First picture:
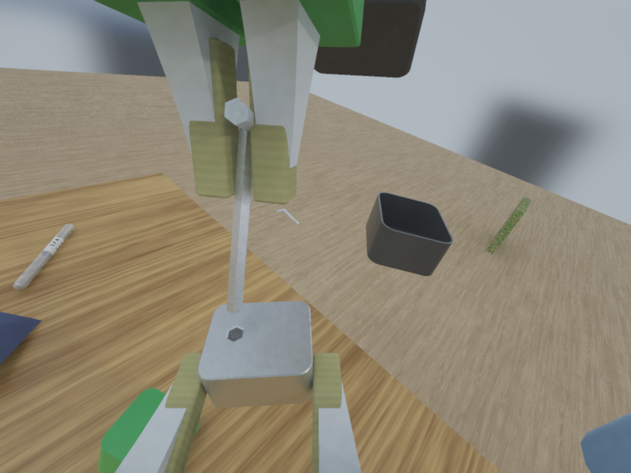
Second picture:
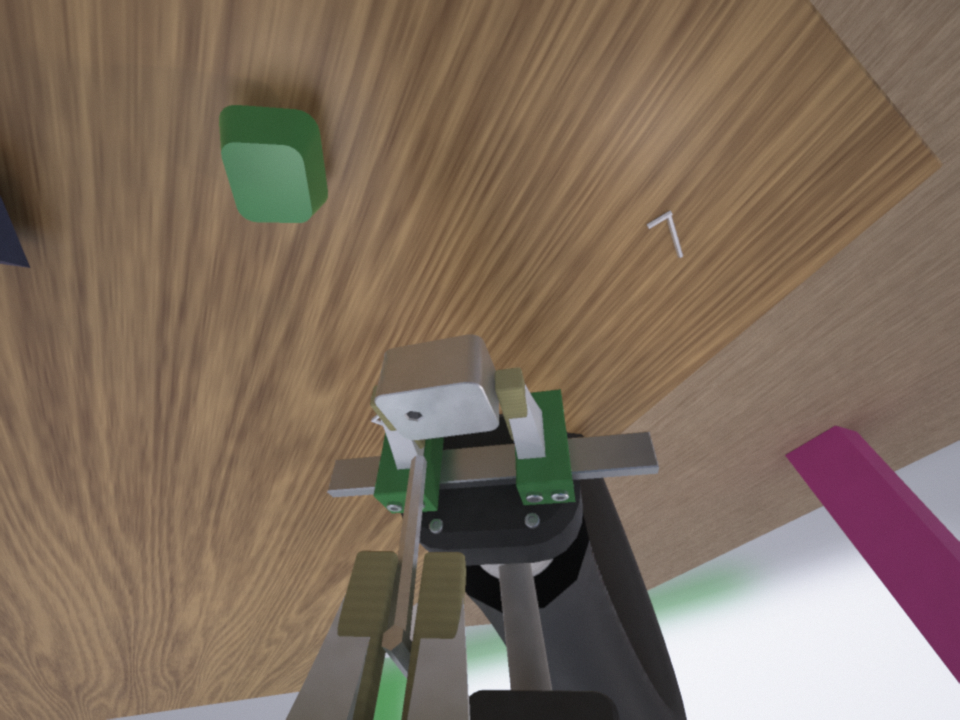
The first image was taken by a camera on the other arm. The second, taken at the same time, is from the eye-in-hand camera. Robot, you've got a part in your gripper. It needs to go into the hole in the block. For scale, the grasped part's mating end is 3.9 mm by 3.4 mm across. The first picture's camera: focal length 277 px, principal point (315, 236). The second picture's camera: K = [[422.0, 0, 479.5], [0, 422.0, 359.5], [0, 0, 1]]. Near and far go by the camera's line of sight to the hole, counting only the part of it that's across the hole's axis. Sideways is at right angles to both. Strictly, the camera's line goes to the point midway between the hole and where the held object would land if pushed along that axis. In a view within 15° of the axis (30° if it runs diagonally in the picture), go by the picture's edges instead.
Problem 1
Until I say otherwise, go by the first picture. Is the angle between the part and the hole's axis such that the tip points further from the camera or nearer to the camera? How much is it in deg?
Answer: Nearer, 15°
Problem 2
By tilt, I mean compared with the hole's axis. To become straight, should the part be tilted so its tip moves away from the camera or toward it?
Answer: It should be tilted so its tip moves away from the camera.
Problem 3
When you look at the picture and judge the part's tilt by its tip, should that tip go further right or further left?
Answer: The tip should go further right.
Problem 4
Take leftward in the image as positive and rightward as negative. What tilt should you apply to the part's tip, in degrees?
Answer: -17°
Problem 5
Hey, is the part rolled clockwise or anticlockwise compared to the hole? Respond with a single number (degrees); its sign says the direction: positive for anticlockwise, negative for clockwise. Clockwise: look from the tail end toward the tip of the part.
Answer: 1
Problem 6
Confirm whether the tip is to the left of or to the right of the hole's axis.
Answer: Right
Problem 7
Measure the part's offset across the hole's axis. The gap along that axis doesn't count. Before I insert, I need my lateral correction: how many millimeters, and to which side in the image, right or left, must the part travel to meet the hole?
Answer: 1.4 mm, left
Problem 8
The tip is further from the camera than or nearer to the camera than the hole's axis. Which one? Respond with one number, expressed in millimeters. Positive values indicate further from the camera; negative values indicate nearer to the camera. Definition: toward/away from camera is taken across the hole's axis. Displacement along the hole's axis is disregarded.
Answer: -2.5
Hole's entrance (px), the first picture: (235, 333)
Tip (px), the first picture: (234, 309)
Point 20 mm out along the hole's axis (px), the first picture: (220, 282)
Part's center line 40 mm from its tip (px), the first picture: (247, 139)
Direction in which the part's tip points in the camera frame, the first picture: [-0.15, 0.95, 0.27]
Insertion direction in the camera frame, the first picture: [0.00, 0.80, 0.60]
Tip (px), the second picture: (419, 460)
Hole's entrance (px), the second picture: (414, 416)
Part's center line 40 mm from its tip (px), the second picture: (399, 622)
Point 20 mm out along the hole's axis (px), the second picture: (403, 488)
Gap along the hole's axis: 12.2 mm
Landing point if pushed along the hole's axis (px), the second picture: (424, 418)
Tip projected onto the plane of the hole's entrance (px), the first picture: (242, 338)
